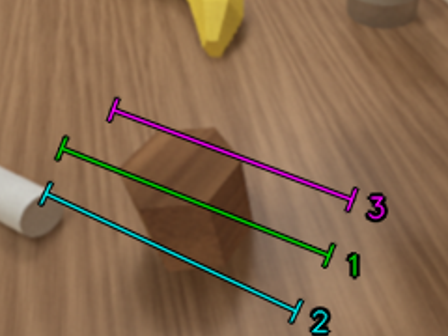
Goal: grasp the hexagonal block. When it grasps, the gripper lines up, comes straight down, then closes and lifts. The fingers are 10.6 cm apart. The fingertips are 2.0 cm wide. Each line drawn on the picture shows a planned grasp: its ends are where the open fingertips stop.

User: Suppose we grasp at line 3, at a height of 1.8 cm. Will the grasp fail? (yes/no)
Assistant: yes
